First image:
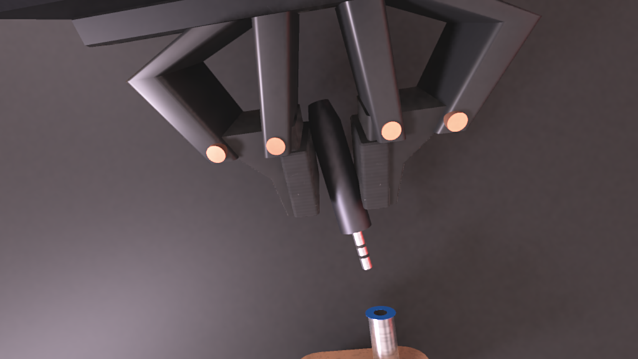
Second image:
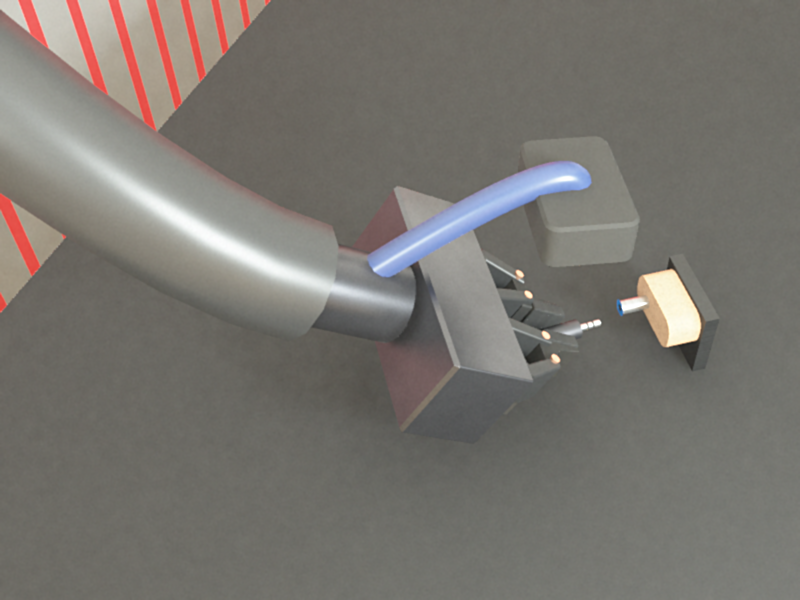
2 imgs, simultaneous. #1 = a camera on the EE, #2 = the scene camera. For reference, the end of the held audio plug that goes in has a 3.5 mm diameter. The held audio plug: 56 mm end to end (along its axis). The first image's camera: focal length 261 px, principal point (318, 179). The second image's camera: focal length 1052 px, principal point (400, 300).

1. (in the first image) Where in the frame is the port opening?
(380, 312)

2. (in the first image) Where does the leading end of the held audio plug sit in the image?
(368, 268)

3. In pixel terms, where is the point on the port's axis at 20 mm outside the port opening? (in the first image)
(371, 245)

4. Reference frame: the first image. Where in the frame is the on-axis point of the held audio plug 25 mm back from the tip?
(346, 195)

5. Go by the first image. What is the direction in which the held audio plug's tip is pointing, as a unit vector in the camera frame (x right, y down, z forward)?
[0.29, 0.95, 0.06]

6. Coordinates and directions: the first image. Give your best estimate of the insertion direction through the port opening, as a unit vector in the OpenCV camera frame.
[0.12, 0.99, -0.06]

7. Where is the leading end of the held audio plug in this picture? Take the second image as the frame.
(599, 322)

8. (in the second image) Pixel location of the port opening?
(620, 307)

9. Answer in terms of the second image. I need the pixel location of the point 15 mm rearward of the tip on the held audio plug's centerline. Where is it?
(575, 329)

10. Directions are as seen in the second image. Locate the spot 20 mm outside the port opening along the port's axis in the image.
(584, 315)

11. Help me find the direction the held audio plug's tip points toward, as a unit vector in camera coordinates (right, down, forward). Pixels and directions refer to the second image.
[0.92, -0.24, 0.32]

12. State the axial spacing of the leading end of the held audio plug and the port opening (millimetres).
11.2

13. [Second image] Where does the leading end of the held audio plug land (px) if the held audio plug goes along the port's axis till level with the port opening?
(619, 318)

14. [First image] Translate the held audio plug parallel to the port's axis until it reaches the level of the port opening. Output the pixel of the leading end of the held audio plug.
(372, 303)

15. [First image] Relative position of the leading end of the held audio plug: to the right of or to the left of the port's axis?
left

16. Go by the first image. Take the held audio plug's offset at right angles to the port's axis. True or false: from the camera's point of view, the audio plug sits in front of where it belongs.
False

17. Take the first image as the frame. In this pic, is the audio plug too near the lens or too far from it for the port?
Too far

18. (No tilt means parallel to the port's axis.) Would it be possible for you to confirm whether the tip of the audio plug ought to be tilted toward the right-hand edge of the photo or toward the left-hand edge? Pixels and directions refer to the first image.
It ought to be tilted toward the left-hand edge.

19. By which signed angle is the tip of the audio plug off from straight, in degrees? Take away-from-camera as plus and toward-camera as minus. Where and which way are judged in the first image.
+9°

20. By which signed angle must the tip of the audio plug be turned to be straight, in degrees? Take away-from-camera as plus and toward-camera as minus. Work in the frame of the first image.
-9°

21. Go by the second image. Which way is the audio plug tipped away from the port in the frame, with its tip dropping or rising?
rising

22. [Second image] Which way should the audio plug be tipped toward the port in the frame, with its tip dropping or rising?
dropping

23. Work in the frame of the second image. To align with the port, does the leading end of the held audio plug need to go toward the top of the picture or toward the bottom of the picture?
up

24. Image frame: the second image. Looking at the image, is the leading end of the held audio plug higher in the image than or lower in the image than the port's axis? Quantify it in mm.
5.3 mm lower
